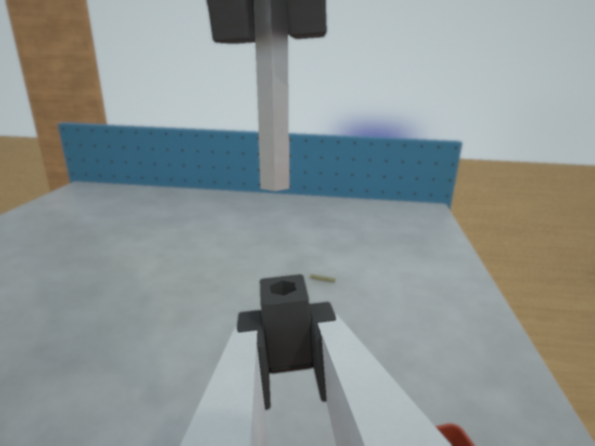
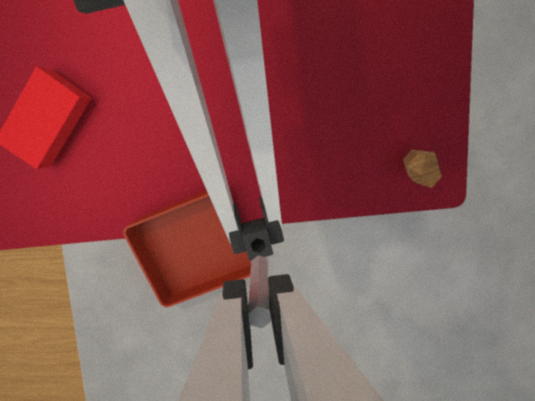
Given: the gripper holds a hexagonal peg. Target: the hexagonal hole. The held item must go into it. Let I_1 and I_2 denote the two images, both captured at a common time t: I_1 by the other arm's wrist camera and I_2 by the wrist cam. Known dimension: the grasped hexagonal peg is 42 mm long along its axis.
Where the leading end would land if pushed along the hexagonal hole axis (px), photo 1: [285, 292]
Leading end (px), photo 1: [275, 186]
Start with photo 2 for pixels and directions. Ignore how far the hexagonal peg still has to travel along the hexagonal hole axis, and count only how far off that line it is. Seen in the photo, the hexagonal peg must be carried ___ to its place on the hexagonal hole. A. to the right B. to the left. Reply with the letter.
A
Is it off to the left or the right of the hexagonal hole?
left
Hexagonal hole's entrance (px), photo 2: [258, 245]
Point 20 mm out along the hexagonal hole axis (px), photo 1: [276, 218]
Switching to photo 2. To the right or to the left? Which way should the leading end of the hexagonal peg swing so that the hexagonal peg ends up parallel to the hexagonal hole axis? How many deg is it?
4 degrees left
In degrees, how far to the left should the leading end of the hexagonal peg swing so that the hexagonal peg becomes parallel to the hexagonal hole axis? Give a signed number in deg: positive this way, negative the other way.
4
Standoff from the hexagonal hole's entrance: 29.2 mm
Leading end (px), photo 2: [260, 263]
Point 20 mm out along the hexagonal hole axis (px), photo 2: [260, 260]
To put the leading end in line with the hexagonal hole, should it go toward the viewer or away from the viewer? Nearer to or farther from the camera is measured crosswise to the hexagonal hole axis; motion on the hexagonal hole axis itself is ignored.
Away
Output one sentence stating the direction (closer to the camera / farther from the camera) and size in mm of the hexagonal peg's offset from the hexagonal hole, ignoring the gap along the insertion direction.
The hexagonal peg is 2.2 mm closer to the camera.
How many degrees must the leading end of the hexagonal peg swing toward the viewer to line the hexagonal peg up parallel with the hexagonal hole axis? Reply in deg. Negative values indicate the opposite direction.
0
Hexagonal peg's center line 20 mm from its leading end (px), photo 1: [273, 96]
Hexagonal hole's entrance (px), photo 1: [283, 287]
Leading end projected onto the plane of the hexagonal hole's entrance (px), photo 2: [256, 241]
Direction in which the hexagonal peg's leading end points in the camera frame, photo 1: [0.00, 0.91, 0.41]
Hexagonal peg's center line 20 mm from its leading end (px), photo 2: [259, 285]
